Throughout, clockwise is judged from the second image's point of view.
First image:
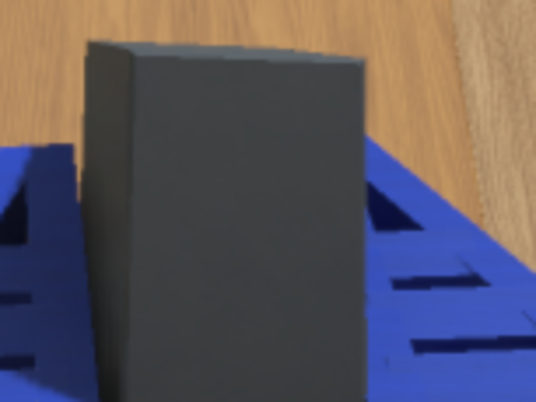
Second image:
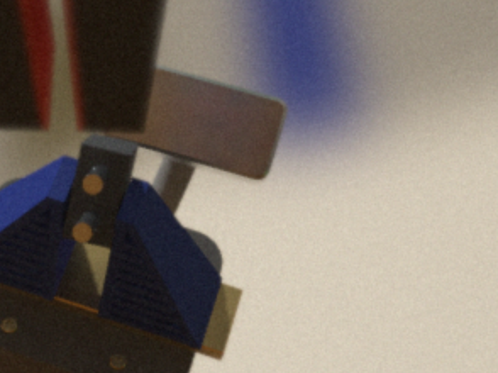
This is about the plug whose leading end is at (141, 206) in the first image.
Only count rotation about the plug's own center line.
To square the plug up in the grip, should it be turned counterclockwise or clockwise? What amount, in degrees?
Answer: Clockwise, 4°
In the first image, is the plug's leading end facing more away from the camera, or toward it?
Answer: Away
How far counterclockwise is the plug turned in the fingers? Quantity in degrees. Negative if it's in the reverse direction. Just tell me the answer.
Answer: 4
